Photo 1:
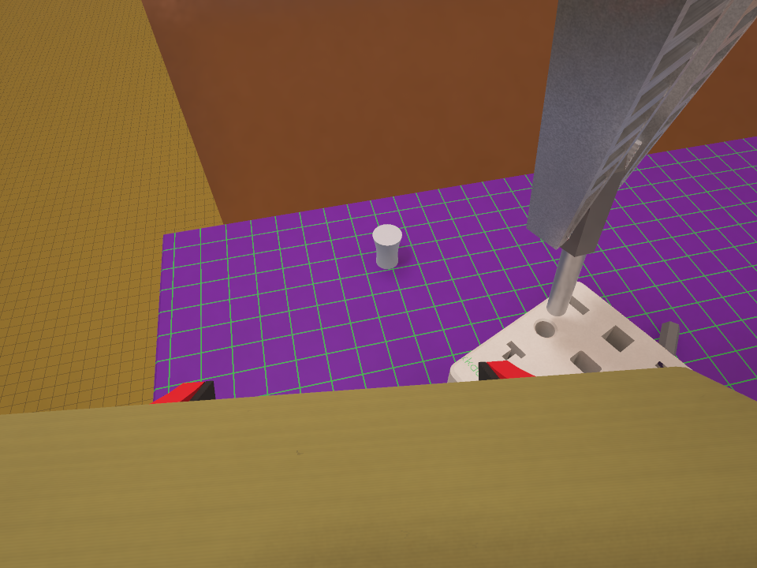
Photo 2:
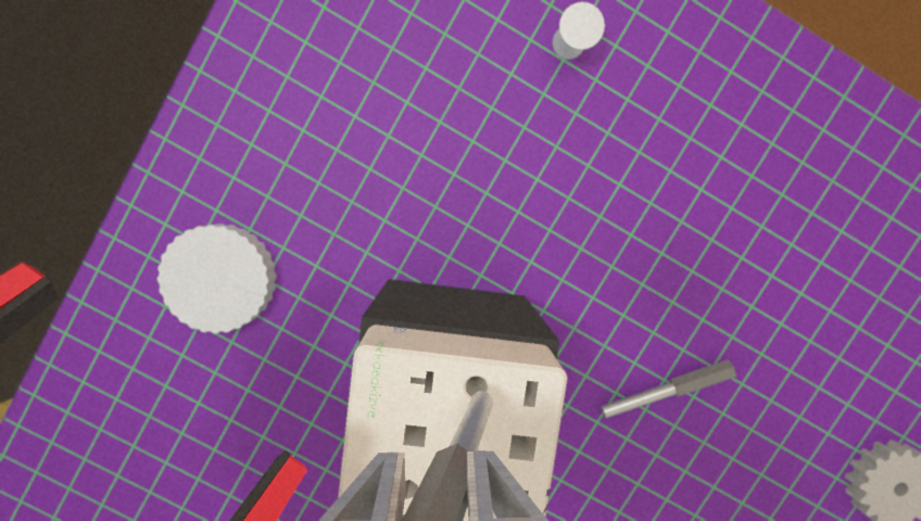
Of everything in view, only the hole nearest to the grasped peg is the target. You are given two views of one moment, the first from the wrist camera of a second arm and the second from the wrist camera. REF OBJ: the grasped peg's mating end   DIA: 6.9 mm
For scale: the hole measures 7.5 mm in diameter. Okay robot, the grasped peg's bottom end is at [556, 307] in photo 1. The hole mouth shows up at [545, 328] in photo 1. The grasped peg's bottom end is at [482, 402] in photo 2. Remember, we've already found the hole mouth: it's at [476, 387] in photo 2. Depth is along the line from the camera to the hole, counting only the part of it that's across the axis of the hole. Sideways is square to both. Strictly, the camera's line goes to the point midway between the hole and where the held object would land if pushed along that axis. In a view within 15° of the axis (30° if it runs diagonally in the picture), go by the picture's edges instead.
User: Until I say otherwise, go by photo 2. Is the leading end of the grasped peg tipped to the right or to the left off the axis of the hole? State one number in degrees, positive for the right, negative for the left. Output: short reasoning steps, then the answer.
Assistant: Leading end at [482, 402]
50 mm back along its center line: [448, 483]
If it were straight, that would be at [496, 488]
The difference has a component of 46.8 px to the left
At about 4.57 px/mm, that's 46.8 / 4.57 = 10.2 mm
Its back end leans asin(10.2 / 50) = 12° that way, so its leading end points to the right
Answer: 12
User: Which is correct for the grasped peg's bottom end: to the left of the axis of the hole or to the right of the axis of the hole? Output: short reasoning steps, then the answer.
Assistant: Leading end at [482, 402], hole at [476, 387]
Gap along the axis ≈ 12.4 mm
Pushed straight in, it lands at [479, 387]
Its miss has a component of 3.3 px to the right
Scale that way ≈ 3.02 px/mm
Offset = 3.3 / 3.02 = 1.1 mm
Answer: Right
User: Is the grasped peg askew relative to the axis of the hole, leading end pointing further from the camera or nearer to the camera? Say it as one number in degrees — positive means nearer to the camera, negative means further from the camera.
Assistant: -3
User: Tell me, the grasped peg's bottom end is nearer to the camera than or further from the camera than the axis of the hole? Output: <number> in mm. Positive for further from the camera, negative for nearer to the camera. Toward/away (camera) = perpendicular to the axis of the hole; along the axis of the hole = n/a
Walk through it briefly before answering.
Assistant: Photo 2: leading end at [482, 402], hole at [476, 387]
Photo 1: leading end at [556, 307], hole at [545, 328]
Let g be the gap along the axis, d the offset away from photo 2's camera, and s the offset to the right in photo 2
s ≈ 1.1 mm
In photo 2 it looks 4.5 mm out along the axis: 0.34 g + 0.94 d - 0.01 s = 4.5
In photo 1 it looks 8.3 mm out along the axis: 0.61 g - 0.08 d + 0.79 s = 8.3
Solving: g = 12.2 mm, d = 0.4 mm
Answer: 0.4
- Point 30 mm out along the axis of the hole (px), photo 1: [569, 278]
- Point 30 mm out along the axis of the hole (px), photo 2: [482, 425]
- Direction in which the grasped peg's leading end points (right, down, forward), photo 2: [0.19, -0.10, 0.98]
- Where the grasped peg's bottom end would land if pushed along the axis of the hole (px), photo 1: [547, 326]
